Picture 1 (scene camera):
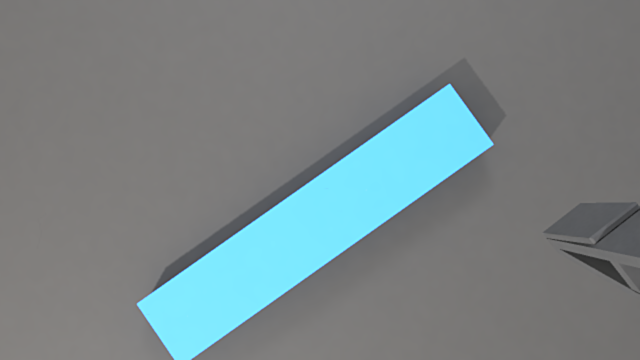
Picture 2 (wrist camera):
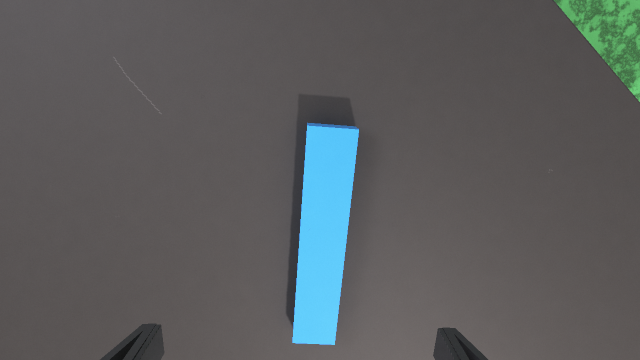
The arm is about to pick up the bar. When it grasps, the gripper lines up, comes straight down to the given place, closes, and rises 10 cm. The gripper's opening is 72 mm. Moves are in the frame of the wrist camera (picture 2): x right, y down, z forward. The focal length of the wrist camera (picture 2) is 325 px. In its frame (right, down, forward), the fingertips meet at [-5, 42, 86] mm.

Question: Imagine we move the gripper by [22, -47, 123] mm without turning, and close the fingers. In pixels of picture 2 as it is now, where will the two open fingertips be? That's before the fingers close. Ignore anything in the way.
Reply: [290, 171] and [402, 175]

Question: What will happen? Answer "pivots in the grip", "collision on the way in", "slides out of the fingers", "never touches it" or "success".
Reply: success
